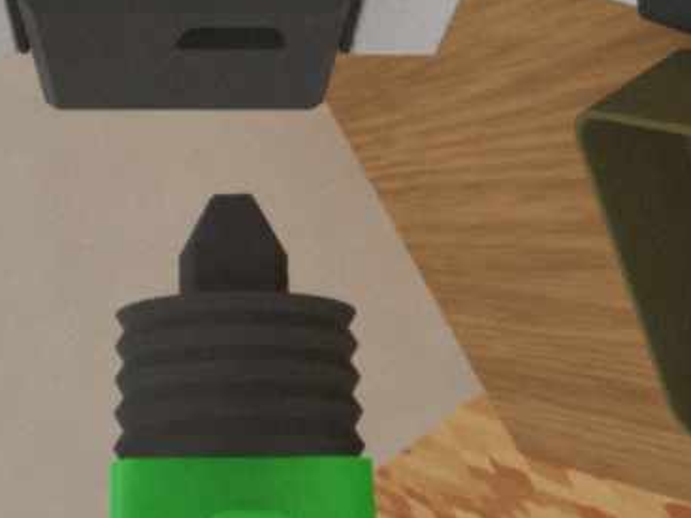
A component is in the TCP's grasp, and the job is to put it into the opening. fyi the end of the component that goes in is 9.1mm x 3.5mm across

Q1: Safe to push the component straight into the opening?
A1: Yes. It's lined up and straight, so push it straight in.
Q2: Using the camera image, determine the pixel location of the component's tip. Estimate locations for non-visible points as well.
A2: [232, 196]
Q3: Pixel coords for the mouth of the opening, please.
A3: [231, 38]
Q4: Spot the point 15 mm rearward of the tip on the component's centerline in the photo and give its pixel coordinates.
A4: [237, 378]
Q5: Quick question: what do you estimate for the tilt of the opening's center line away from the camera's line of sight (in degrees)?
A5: 64
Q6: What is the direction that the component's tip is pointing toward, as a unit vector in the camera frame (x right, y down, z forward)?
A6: [-0.01, -0.91, 0.42]
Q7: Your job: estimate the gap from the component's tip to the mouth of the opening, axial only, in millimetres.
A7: 15
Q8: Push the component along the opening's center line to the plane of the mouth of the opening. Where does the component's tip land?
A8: [229, 39]
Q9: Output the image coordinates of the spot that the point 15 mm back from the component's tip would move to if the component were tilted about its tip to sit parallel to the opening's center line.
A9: [235, 378]
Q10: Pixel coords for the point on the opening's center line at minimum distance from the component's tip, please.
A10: [234, 196]
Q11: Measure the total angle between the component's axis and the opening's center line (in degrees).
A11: 0
